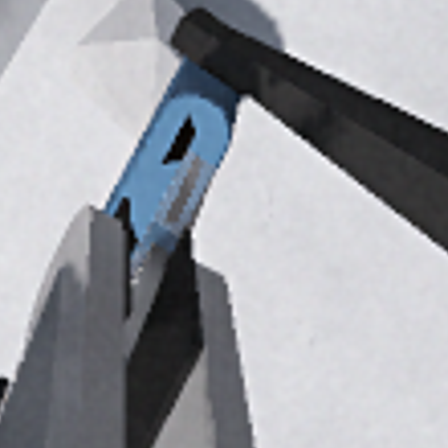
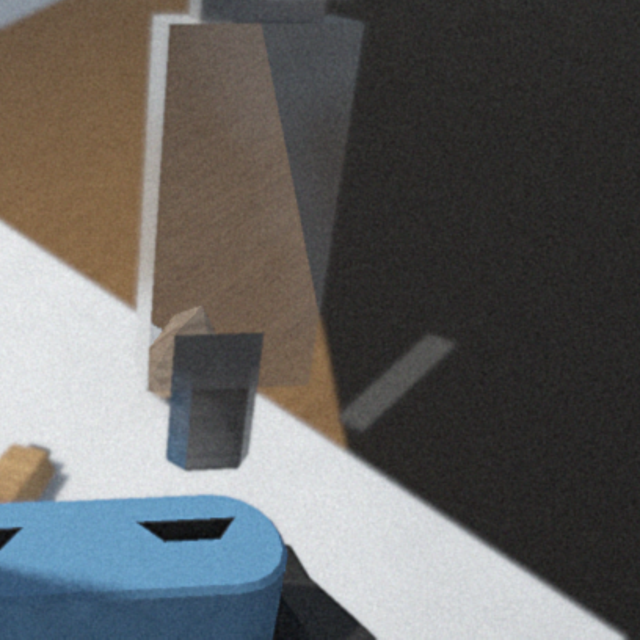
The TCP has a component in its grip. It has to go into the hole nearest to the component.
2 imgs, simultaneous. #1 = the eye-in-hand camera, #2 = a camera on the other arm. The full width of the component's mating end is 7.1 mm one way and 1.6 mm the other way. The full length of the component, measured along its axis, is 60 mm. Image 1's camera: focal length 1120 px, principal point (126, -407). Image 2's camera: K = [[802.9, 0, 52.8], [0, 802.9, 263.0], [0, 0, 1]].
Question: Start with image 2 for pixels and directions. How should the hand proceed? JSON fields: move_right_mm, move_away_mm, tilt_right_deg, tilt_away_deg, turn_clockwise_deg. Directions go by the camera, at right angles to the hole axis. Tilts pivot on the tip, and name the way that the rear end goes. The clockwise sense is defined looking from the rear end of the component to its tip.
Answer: {"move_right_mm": -1.1, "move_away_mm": 2.7, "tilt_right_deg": 1, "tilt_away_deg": -3, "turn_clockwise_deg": 1}
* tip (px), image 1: (191, 176)
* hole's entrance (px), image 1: (182, 142)
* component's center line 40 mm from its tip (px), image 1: (139, 296)
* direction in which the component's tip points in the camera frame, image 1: [0.21, 0.14, 0.97]
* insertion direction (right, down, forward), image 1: [0.17, 0.12, 0.98]
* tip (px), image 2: (209, 465)
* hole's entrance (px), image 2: (189, 529)
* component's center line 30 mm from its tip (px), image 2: (247, 97)
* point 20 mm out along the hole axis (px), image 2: (210, 339)
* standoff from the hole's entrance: 9.8 mm
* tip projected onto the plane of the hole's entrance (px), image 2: (198, 554)
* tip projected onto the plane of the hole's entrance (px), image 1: (198, 152)
